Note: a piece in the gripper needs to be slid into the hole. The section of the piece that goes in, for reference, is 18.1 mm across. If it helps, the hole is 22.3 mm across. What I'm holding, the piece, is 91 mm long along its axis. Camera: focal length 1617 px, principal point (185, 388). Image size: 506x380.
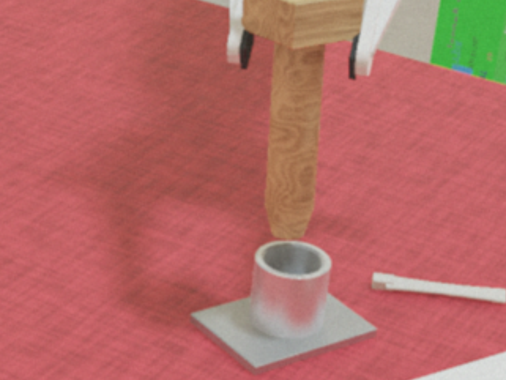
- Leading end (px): (287, 233)
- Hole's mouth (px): (293, 258)
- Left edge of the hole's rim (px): (263, 255)
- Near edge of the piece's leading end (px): (286, 239)
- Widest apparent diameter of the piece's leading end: 32 px
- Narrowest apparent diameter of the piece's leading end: 12 px
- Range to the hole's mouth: 60.5 cm
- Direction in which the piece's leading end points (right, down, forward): [-0.03, 0.89, 0.46]
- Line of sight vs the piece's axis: 68.1°
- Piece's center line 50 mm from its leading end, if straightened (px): (303, 109)
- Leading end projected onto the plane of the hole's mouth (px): (285, 248)
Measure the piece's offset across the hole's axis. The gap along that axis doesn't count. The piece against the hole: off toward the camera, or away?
away
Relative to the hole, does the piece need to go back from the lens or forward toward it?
Forward toward the lens, 7 mm.
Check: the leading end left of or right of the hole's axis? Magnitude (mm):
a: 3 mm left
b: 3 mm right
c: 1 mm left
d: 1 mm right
a
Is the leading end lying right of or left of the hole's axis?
Left
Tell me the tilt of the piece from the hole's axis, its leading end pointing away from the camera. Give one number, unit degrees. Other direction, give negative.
-5.7
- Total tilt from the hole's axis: 6.5°
